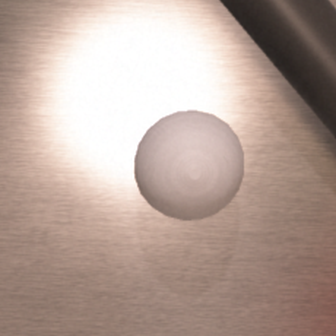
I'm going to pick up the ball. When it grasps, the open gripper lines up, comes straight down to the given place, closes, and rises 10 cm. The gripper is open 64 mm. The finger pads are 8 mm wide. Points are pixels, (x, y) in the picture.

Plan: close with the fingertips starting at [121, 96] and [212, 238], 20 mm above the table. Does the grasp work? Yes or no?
Yes
